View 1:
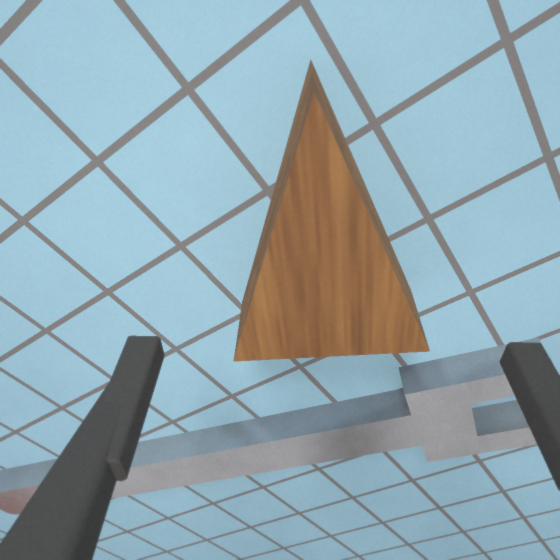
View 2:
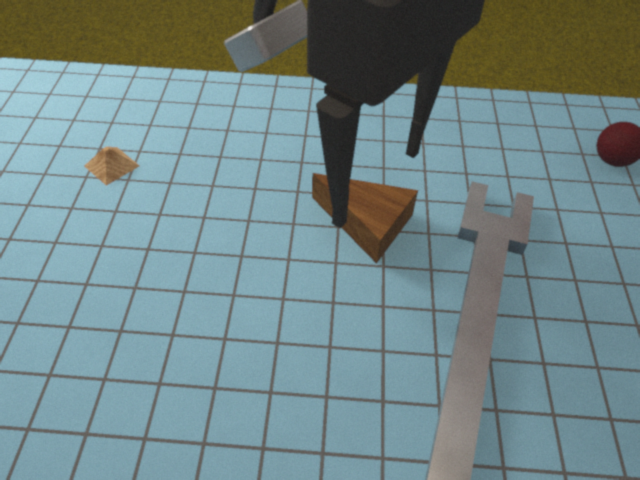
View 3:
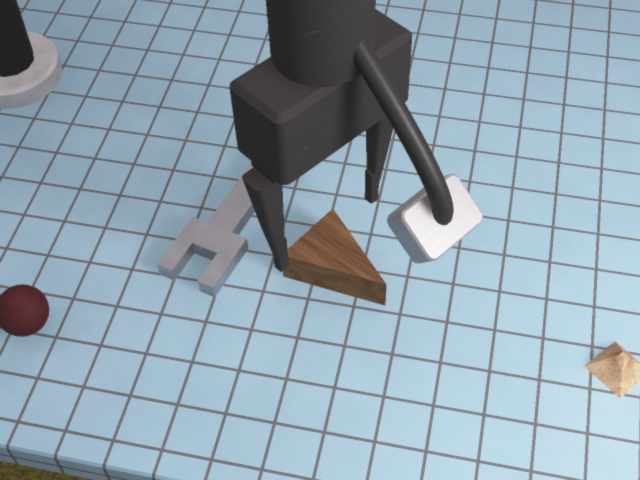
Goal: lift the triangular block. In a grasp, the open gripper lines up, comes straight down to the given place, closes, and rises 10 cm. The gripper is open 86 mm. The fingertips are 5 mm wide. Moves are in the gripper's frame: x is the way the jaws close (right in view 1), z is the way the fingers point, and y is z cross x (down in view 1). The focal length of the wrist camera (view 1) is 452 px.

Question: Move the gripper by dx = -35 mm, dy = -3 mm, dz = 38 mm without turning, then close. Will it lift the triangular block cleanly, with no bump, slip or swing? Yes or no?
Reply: No

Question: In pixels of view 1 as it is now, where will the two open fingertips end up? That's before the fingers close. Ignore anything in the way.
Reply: (80, 250) and (349, 253)

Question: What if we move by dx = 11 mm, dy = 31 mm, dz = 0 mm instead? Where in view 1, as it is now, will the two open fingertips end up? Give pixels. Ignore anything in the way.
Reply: (216, 419) and (507, 426)

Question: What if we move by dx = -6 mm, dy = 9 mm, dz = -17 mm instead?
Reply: (126, 423) and (490, 431)
